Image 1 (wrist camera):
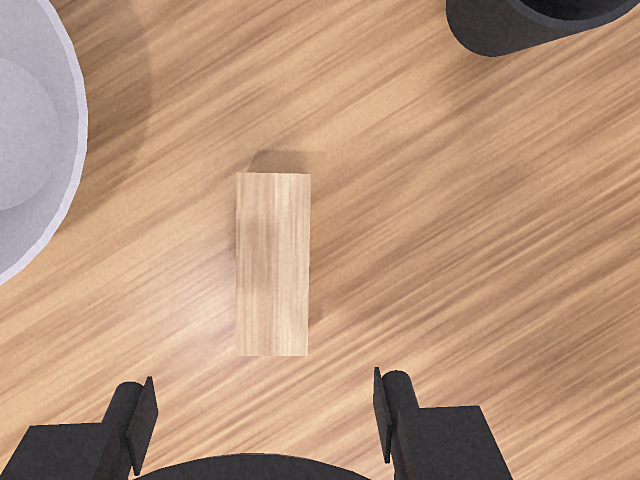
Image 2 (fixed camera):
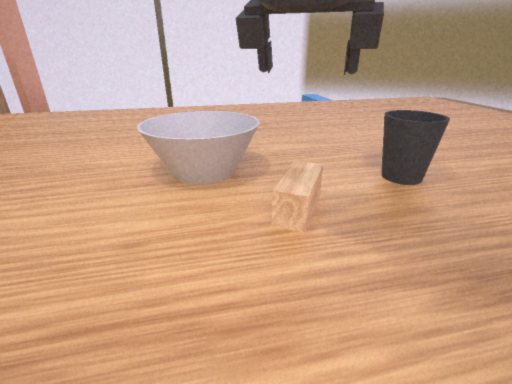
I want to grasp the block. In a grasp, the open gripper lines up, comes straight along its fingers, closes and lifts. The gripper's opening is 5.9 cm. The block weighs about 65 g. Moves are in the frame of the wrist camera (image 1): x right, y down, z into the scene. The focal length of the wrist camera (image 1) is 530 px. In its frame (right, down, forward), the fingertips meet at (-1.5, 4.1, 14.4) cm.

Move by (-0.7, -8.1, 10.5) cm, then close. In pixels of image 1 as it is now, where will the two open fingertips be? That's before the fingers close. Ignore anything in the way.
(211, 156) and (336, 153)

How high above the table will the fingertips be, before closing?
2.7 cm

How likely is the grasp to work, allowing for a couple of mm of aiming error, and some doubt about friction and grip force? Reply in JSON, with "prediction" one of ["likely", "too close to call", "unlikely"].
{"prediction": "too close to call"}
